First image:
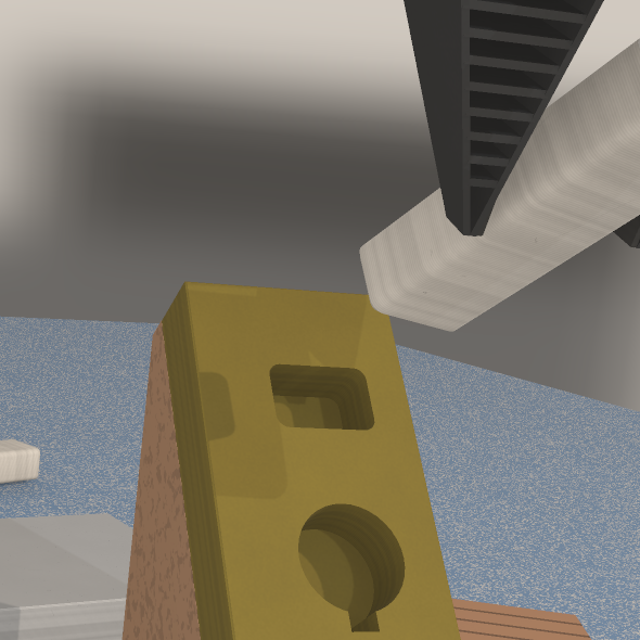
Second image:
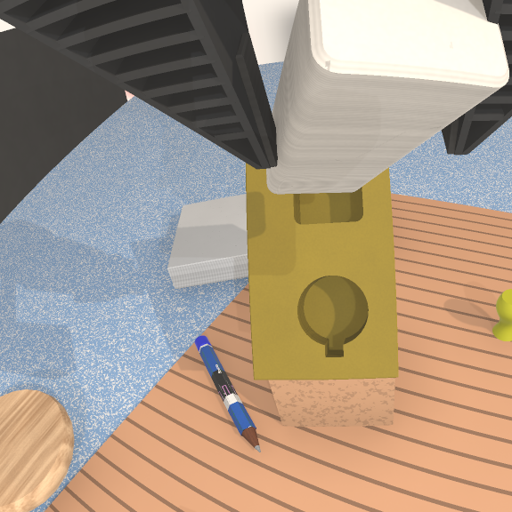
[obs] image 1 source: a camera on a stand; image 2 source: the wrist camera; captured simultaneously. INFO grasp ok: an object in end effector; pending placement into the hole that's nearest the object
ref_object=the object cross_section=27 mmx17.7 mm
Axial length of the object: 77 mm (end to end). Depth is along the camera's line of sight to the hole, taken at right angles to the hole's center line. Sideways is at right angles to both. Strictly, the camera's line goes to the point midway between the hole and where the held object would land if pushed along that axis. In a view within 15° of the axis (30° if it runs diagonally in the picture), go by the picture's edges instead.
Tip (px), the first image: (405, 291)
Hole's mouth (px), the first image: (322, 397)
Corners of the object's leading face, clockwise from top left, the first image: (358, 250), (436, 274), (450, 330), (371, 309)
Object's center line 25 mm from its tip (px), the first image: (487, 234)
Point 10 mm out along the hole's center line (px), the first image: (338, 378)
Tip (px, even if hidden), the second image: (312, 164)
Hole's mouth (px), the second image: (327, 200)
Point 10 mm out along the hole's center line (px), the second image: (325, 195)
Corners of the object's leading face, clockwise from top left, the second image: (268, 139), (352, 139), (355, 189), (270, 191)
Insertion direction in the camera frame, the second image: [0.12, 0.05, 0.99]
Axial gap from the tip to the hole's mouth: 4.75 cm
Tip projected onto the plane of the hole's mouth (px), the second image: (327, 193)
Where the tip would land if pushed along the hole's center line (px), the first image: (321, 387)
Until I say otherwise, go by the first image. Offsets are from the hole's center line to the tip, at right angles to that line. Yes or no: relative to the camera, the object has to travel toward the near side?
Yes
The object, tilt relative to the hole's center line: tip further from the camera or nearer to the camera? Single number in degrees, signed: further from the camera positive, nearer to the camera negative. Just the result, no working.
-12
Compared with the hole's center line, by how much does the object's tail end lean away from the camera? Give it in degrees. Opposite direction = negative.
12
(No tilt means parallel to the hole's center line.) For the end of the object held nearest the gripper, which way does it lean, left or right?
right
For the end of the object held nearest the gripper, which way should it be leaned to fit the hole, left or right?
left
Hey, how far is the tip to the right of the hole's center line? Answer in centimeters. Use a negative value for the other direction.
-0.18
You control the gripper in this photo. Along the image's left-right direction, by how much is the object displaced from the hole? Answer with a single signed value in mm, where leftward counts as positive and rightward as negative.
+1.8 mm
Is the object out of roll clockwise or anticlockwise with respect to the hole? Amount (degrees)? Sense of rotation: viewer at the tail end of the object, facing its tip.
Anticlockwise, 1°
